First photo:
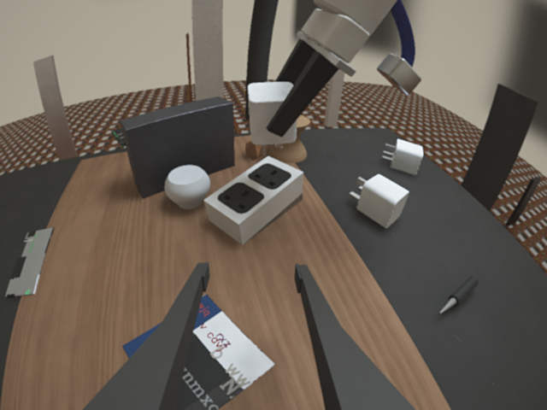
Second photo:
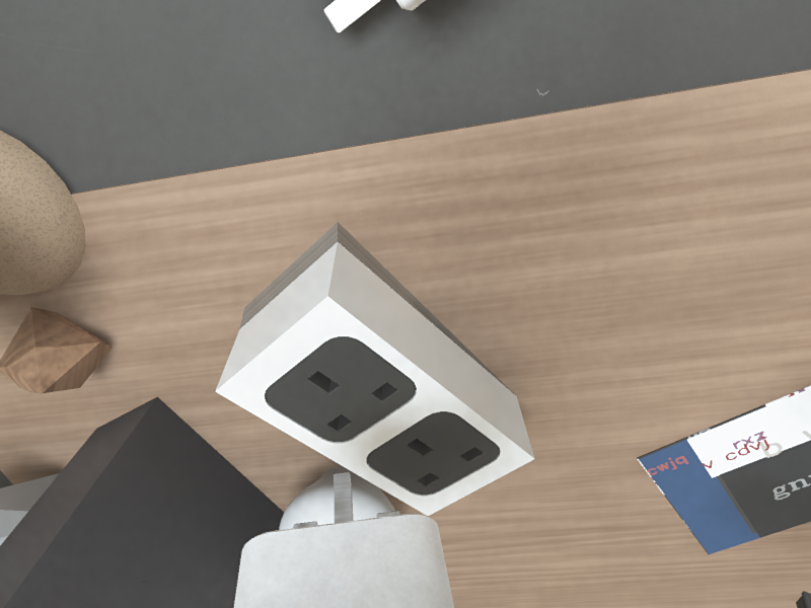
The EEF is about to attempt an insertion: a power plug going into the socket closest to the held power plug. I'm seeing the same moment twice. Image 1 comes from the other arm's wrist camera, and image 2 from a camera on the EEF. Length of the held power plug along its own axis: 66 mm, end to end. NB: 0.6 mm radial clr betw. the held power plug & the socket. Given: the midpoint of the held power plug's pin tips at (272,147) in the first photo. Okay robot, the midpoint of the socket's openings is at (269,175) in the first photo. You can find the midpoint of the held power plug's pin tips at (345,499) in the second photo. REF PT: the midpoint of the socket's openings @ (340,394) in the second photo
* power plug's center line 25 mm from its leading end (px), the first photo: (272,127)
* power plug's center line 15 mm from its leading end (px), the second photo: (347,556)
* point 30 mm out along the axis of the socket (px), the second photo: (332,472)
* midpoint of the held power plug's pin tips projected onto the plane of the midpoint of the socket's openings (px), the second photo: (354,386)
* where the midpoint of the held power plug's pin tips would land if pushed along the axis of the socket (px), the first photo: (273,177)
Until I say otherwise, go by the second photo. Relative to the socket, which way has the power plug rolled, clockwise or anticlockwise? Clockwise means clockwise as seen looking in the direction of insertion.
clockwise
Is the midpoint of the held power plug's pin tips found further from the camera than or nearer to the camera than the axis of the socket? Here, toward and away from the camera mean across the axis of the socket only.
nearer
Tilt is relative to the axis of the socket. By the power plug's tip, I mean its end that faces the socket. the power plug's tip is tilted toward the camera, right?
no
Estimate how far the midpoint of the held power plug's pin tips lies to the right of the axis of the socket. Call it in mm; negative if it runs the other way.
+4
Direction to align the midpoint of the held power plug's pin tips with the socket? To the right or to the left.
left
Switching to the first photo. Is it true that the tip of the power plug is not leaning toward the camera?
Yes
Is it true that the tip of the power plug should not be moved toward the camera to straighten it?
No
